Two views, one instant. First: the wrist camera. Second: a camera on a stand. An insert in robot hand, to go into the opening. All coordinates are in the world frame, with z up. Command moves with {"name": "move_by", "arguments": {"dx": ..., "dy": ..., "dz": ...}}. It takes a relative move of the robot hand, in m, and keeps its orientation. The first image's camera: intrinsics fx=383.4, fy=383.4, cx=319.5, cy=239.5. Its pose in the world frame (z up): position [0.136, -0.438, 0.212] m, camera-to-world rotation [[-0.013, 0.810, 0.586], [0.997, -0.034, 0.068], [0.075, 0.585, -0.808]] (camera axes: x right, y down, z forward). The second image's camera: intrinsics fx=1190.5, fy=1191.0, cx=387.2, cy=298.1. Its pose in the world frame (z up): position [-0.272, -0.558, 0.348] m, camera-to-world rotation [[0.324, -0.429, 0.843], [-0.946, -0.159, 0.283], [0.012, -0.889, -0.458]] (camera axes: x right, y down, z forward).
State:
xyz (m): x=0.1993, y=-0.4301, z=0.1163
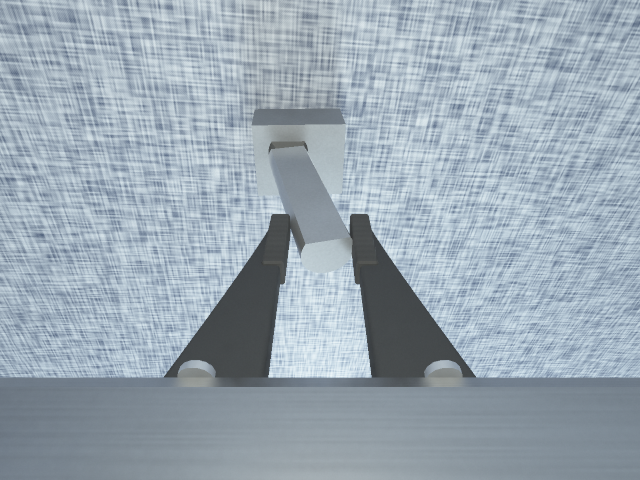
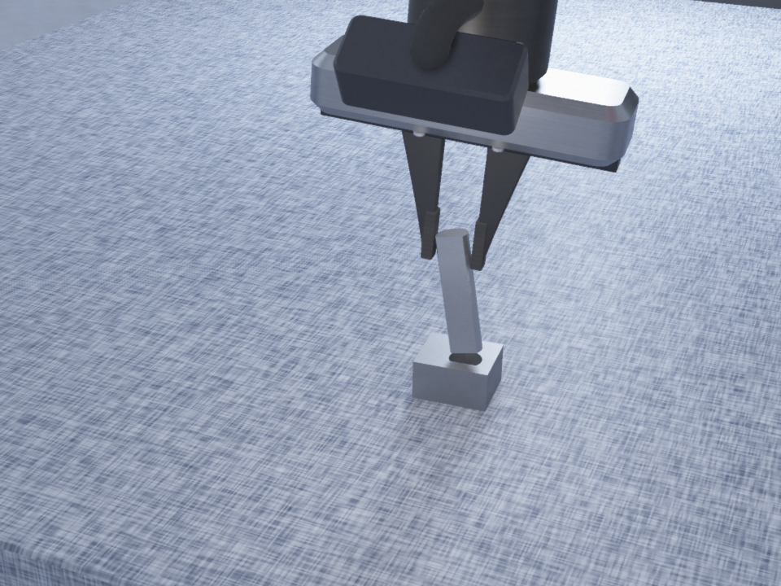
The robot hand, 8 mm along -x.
{"name": "move_by", "arguments": {"dx": -0.0080, "dy": 0.0000, "dz": 0.0000}}
